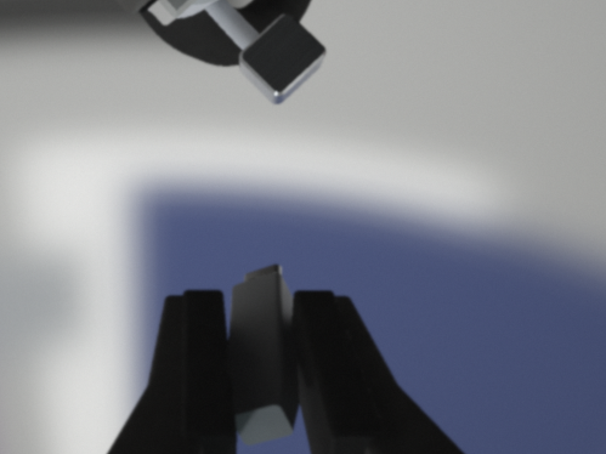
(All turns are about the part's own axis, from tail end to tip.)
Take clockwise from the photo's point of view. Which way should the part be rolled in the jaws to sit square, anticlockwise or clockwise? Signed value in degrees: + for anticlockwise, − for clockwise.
-26
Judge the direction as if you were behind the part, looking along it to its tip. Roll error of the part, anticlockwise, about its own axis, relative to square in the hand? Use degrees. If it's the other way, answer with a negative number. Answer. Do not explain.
26
